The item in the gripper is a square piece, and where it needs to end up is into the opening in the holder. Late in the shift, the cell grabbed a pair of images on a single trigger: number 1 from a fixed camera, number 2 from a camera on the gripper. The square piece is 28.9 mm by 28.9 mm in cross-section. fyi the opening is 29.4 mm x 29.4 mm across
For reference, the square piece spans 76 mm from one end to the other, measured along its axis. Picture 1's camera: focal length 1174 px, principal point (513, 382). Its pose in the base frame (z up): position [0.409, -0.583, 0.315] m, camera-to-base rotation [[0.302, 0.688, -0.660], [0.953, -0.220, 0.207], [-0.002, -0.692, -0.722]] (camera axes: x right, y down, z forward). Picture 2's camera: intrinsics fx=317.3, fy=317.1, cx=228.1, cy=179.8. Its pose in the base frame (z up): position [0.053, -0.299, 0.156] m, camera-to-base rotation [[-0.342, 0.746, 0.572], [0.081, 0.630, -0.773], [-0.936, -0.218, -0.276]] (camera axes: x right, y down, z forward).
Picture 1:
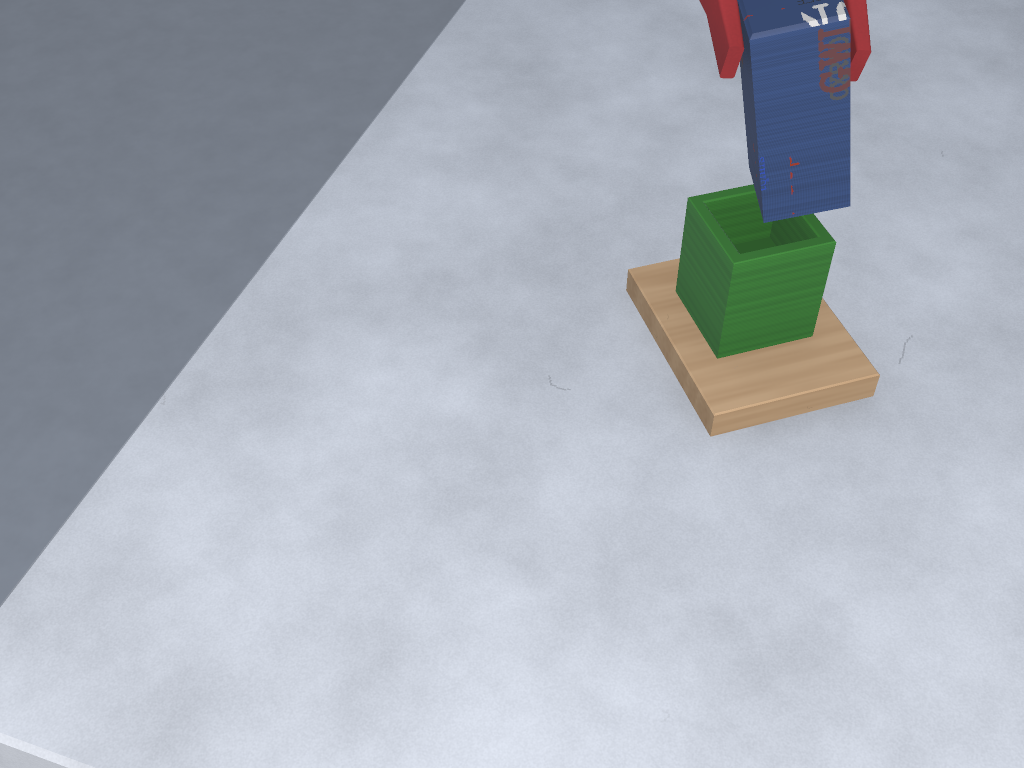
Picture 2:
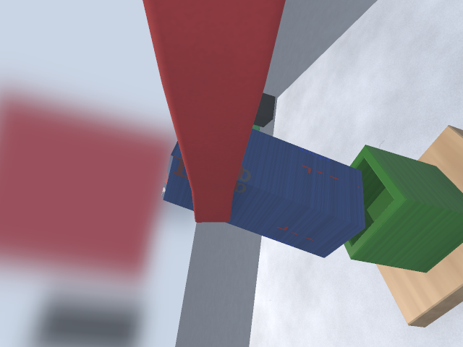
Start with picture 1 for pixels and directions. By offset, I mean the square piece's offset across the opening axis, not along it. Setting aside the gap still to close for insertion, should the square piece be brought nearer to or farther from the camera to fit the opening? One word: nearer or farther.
nearer
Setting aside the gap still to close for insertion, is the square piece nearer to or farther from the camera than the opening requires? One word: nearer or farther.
farther
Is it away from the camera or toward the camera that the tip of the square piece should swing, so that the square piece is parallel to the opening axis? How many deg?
Toward, 8°
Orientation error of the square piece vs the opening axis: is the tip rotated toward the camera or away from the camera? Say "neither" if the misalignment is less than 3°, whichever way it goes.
Away
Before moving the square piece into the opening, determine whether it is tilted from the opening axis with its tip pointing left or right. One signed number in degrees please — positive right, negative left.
11
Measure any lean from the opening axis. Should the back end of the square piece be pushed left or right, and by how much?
Right, 11°
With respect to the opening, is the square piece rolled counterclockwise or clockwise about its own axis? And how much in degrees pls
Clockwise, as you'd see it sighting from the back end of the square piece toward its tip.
Clockwise, 15°
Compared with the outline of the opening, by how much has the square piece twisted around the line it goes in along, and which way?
Clockwise, 15°.
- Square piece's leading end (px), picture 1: (798, 188)
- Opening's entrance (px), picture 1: (760, 218)
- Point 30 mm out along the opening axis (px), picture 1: (774, 146)
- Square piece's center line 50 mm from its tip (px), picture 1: (793, 70)
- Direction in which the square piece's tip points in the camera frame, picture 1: [0.22, 0.61, 0.76]
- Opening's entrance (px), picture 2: (357, 200)
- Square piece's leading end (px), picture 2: (345, 216)
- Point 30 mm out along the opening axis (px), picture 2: (301, 186)
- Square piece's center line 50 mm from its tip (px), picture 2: (236, 175)
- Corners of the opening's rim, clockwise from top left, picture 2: (363, 157), (393, 199), (351, 245), (330, 201)
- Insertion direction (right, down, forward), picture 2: [0.94, 0.22, 0.28]
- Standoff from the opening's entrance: 11 mm
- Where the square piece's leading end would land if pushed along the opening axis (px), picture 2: (366, 220)
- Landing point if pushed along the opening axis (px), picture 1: (792, 214)
